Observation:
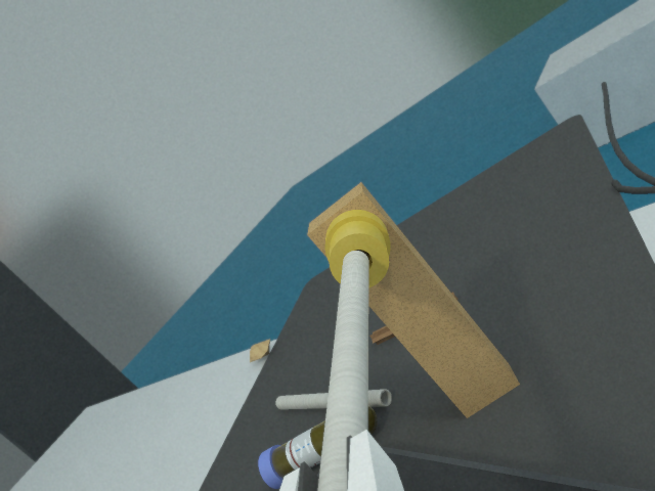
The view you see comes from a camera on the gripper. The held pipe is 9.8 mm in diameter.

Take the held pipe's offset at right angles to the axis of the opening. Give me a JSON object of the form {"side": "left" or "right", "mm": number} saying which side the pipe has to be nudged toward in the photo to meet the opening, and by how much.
{"side": "right", "mm": 1.2}
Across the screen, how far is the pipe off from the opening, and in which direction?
1.2 mm to the left
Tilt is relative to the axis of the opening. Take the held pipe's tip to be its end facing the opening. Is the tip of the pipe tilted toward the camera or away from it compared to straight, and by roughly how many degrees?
Toward the camera, 4°
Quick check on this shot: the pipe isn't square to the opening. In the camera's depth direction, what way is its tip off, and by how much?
Toward the camera, 4°
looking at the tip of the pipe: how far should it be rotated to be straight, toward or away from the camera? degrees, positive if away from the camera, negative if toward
+4°
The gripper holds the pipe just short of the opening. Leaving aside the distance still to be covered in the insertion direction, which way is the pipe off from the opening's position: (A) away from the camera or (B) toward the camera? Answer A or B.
B
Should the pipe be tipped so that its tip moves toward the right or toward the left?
Its tip should move toward the left.
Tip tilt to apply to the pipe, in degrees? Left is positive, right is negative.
+3°
